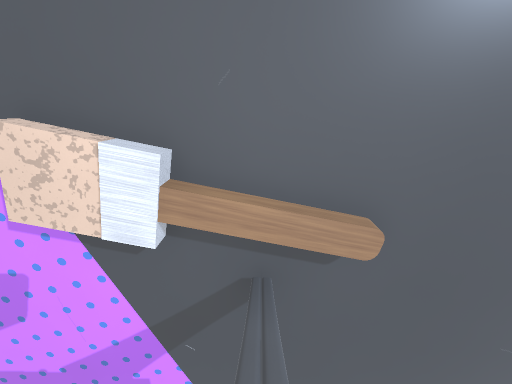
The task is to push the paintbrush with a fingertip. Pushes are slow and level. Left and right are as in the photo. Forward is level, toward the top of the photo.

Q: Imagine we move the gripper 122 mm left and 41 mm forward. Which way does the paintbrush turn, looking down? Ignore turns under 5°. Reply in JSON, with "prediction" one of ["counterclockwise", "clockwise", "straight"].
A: {"prediction": "straight"}
